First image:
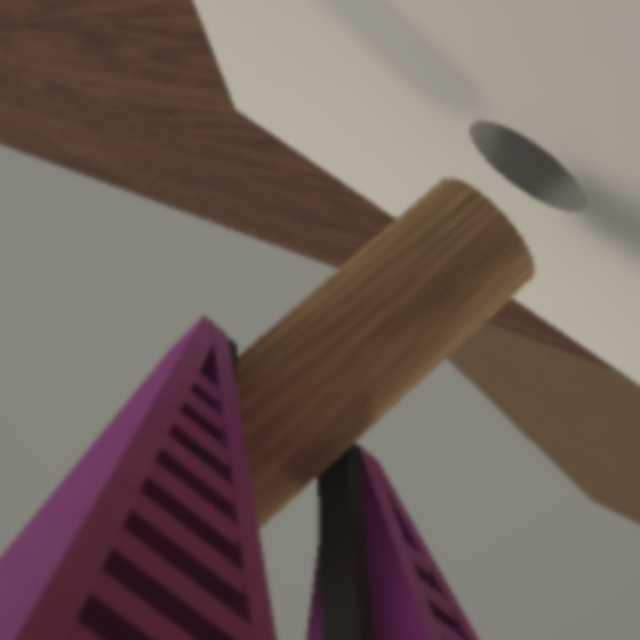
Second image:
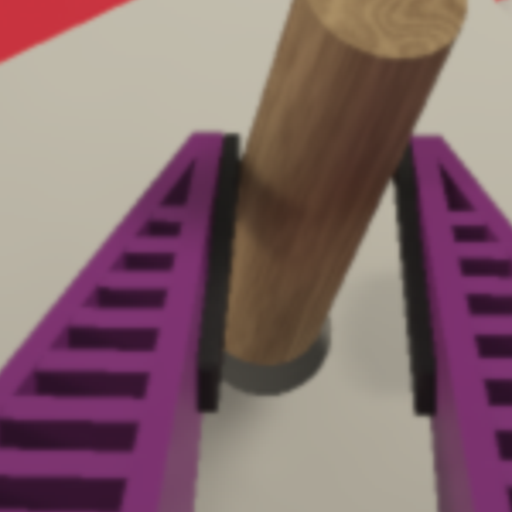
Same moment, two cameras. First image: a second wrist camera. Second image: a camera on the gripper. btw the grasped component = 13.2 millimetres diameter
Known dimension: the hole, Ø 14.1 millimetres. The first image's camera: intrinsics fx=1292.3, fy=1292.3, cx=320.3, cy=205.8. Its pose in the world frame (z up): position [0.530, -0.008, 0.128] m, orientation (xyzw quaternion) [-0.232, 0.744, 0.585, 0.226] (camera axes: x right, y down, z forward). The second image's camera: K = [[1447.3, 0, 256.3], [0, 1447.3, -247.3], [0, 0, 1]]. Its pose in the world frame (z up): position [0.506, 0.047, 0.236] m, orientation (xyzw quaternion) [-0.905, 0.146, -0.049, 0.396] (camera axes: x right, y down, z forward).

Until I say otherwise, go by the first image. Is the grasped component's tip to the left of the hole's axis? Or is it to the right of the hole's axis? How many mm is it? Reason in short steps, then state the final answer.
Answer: Leading end at (485, 230), hole at (527, 167)
Gap along the axis ≈ 8.0 mm
Pushed straight in, it lands at (531, 168)
Its miss has a component of 4.5 px to the right
Scale that way ≈ 10.06 px/mm
Offset = 4.5 / 10.06 = 0.4 mm
So: 0.4 mm right
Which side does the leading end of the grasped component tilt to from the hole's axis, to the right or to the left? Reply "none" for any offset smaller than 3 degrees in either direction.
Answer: right
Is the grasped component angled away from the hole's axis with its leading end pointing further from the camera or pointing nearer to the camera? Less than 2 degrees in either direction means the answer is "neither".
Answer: further
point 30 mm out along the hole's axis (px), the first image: (346, 406)
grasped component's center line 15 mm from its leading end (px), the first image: (375, 328)
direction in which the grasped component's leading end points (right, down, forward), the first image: [0.74, -0.62, 0.27]
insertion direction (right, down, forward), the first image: [0.61, -0.77, 0.21]
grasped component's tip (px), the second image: (262, 301)
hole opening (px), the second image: (266, 330)
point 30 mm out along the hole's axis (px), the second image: (259, 182)
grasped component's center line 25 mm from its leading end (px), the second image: (310, 178)
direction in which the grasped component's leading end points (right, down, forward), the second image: [-0.17, 0.71, 0.68]
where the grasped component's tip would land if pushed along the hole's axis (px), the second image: (264, 336)
